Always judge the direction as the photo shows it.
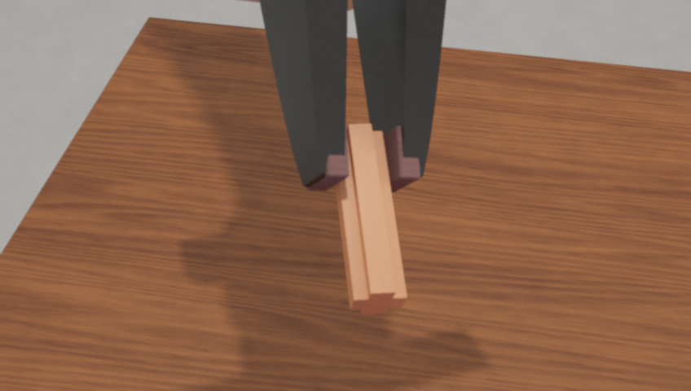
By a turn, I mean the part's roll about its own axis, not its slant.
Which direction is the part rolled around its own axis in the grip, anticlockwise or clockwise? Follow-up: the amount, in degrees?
10° anticlockwise
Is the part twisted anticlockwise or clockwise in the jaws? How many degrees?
10° anticlockwise
